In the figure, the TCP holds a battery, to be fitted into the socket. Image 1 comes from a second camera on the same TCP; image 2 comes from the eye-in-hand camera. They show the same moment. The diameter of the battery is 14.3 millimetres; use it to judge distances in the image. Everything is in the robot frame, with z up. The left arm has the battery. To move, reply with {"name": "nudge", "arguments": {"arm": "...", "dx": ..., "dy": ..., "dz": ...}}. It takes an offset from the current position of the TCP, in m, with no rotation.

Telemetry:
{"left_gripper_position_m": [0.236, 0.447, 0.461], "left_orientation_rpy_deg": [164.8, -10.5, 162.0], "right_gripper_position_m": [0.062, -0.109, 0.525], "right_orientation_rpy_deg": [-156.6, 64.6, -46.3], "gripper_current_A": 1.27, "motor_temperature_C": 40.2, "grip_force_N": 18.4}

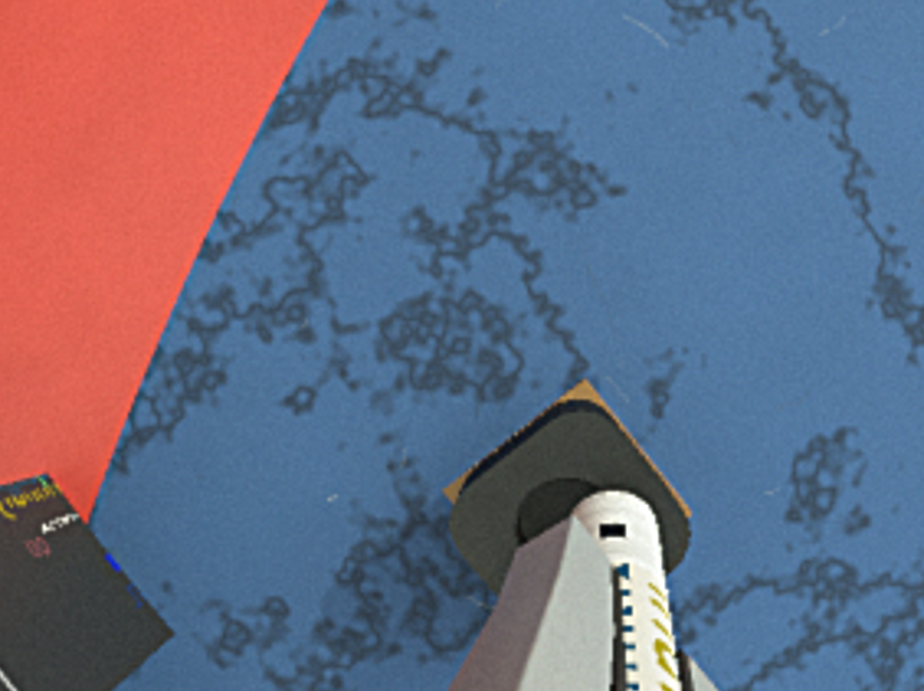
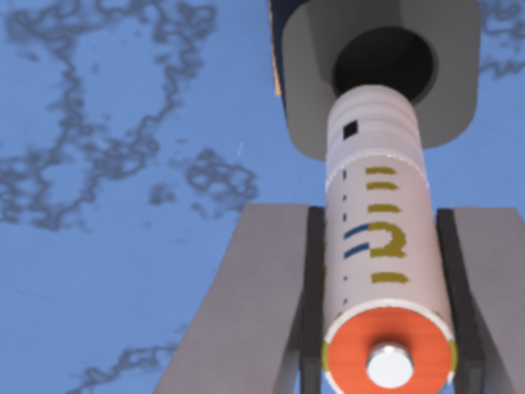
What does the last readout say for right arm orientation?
[-156.6, 64.6, -46.3]
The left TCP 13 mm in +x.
{"name": "nudge", "arguments": {"arm": "left", "dx": 0.013, "dy": 0.000, "dz": 0.000}}
